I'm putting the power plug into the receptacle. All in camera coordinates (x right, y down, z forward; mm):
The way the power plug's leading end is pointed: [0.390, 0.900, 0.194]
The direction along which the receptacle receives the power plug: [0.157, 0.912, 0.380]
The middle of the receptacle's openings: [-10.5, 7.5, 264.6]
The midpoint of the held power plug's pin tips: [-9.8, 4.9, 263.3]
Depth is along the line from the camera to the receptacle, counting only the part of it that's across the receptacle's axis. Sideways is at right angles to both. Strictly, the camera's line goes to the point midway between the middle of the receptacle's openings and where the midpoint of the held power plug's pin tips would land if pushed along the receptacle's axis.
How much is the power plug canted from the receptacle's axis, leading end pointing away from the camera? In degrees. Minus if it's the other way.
-11

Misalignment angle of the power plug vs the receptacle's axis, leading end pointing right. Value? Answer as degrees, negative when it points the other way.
13

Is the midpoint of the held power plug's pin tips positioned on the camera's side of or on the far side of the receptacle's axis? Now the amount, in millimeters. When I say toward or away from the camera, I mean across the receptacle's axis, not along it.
camera's side, 0.3 mm

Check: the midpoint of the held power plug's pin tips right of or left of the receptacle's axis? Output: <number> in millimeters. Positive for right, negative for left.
1.1
